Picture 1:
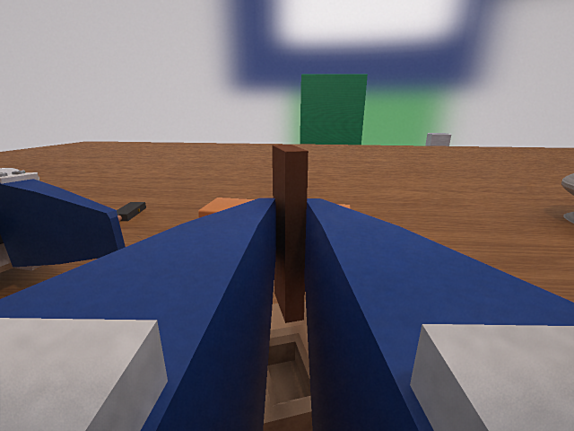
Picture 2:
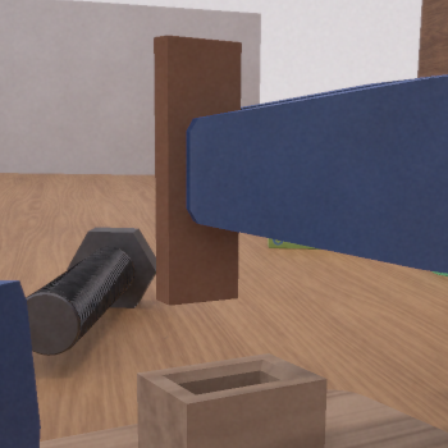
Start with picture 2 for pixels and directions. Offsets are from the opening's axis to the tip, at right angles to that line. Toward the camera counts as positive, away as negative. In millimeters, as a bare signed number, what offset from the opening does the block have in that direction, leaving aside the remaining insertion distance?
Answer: 1.6
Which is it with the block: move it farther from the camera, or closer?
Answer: Move it farther from the camera, 1.6 mm.
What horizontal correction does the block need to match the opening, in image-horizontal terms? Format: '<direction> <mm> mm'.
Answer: right 7.1 mm
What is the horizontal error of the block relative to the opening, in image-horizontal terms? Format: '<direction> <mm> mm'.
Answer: left 7.1 mm
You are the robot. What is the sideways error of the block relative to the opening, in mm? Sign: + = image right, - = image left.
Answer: -7.1 mm
